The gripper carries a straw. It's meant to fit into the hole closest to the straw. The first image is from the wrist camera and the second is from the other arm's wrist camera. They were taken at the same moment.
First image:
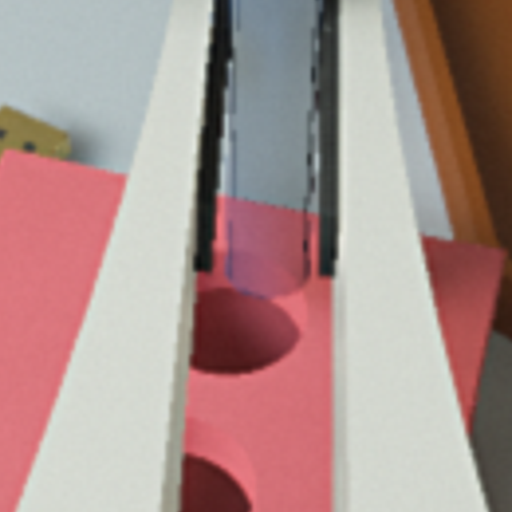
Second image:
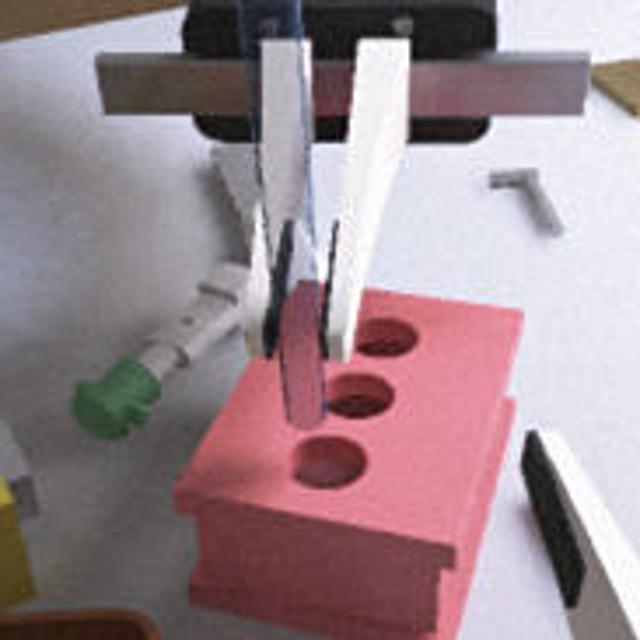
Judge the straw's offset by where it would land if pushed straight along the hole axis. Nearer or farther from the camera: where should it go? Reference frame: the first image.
farther

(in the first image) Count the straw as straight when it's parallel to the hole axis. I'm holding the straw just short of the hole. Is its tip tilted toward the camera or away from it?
Toward the camera.

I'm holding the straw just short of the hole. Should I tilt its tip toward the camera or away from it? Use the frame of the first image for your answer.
Away from the camera.
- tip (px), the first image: (267, 273)
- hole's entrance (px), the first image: (226, 311)
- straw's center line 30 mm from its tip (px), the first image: (276, 31)
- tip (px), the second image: (306, 414)
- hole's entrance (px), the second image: (326, 461)
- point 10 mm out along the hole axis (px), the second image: (325, 426)
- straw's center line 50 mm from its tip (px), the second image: (291, 255)
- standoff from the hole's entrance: 10.8 mm
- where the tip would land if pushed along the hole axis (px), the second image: (308, 451)
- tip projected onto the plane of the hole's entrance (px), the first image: (265, 333)

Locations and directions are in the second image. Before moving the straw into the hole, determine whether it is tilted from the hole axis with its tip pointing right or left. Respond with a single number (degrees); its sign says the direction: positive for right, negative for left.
1
